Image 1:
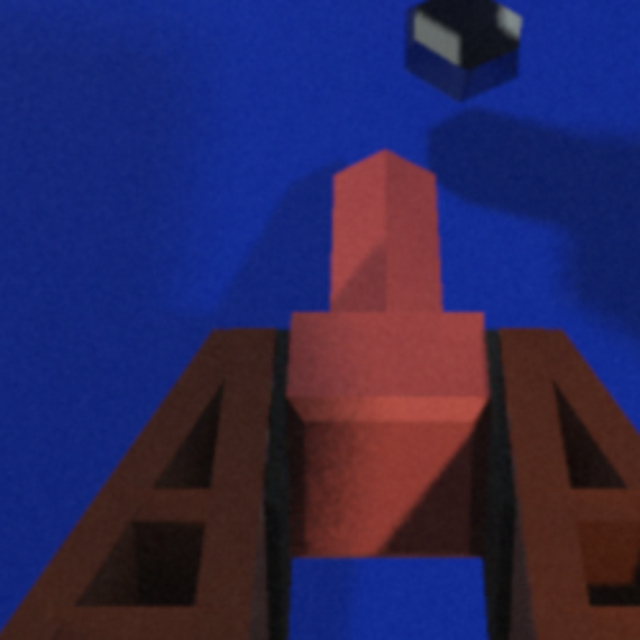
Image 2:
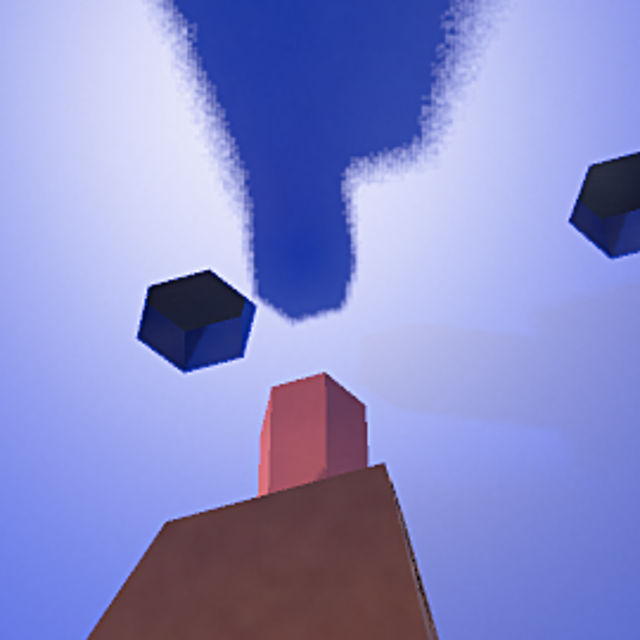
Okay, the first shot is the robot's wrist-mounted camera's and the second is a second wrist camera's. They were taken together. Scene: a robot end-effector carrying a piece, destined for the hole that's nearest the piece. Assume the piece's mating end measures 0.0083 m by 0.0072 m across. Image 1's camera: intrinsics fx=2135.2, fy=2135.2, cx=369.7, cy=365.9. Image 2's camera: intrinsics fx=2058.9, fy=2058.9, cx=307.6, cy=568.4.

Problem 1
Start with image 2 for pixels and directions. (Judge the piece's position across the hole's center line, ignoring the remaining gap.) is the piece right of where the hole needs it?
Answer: yes
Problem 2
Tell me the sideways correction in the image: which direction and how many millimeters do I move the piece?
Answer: Left, 8.6 mm
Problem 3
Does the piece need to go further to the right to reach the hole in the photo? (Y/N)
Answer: N
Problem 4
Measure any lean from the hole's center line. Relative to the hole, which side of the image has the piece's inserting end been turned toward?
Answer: Right
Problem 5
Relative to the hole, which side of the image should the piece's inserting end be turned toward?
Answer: Left
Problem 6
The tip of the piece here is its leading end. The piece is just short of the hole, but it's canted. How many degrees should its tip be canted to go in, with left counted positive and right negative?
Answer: +2°
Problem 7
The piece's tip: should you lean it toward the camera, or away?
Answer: toward
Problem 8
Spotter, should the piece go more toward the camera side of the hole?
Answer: Yes
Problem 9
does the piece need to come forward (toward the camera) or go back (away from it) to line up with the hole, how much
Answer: forward, 1.9 mm
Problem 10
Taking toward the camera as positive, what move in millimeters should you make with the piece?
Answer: 1.9 mm
